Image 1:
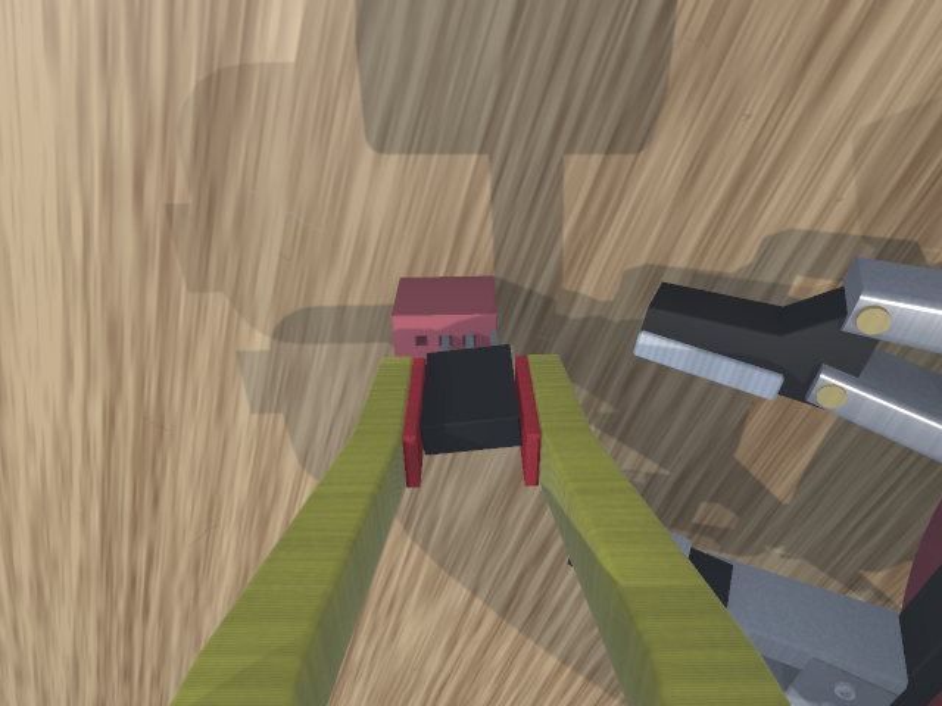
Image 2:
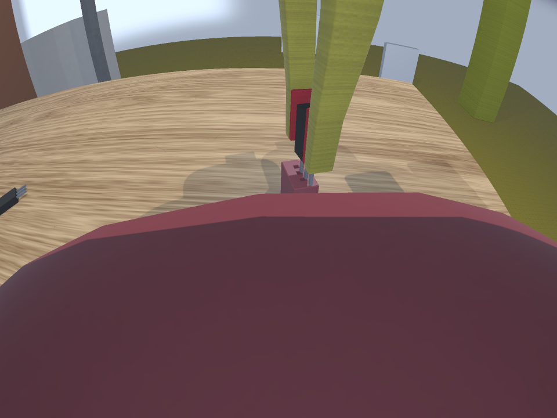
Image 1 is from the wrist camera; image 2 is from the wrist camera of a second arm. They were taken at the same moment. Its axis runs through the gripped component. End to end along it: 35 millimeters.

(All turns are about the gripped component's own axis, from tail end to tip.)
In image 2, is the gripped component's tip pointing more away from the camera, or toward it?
away
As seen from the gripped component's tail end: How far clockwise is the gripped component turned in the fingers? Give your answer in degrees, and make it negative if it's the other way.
-6
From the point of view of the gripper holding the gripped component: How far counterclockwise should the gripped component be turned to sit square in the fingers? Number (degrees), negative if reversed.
-6
